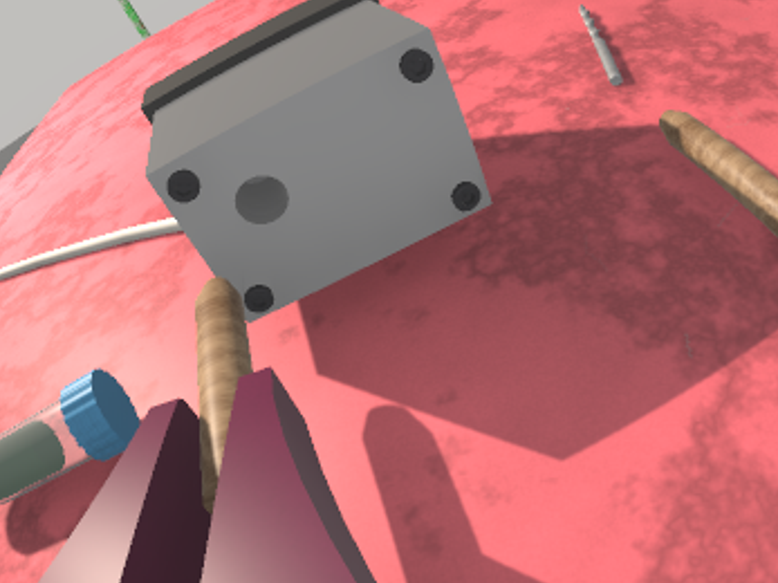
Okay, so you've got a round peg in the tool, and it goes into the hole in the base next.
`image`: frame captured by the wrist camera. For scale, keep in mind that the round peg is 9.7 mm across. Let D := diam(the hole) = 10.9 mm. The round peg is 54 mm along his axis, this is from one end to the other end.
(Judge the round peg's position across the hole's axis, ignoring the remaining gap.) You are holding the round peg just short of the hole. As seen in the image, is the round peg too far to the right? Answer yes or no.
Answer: No
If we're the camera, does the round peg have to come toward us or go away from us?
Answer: toward us
